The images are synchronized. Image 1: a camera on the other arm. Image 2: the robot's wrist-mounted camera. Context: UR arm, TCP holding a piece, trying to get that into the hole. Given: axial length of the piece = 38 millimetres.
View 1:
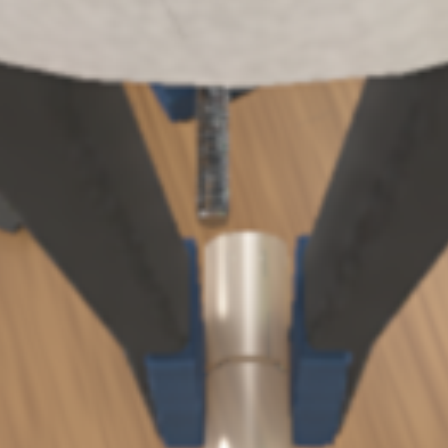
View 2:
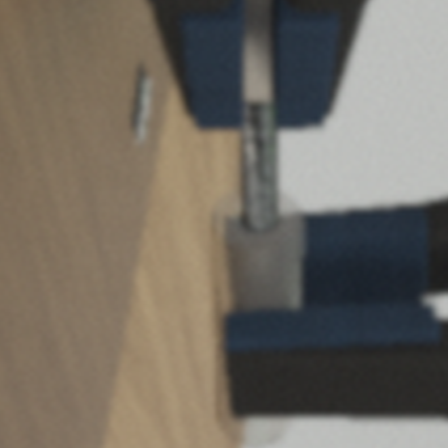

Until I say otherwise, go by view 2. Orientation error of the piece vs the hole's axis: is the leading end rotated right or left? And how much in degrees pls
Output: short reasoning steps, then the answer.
Leading end at [259, 216]
30 mm back along its center line: [258, 31]
If it were straight, that would be at [261, 30]
The difference has a component of 2.8 px left
At about 8.81 px/mm, that's 2.8 / 8.81 = 0.3 mm
Its tail end leans asin(0.3 / 30) = 1° that way, so its leading end points right
=> Right, 1°

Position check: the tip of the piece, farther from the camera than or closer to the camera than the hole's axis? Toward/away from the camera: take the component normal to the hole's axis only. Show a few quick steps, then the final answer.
View 2: leading end at [259, 216], hole at [257, 216]
View 1: leading end at [213, 221], hole at [246, 251]
Let g be the gap along the axis, d the offset away from view 2's camera, and s the offset to the right in view 2
s ≈ 0.2 mm
In view 2 it looks 0.0 mm out along the axis: 0.7 g + 0.71 d = 0.0
In view 1 it looks -4.8 mm across the axis (right is positive): 1.0 d - 0.01 s = -4.8
Solving: g = 4.9 mm, d = -4.8 mm
=> Closer
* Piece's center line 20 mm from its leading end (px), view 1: [212, 101]
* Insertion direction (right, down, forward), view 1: [0.01, 0.97, -0.25]
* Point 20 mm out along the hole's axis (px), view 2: [258, 102]
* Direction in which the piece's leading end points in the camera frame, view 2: [-0.02, 0.73, 0.68]
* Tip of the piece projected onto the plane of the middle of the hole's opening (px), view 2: [259, 242]
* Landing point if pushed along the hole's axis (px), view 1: [213, 251]
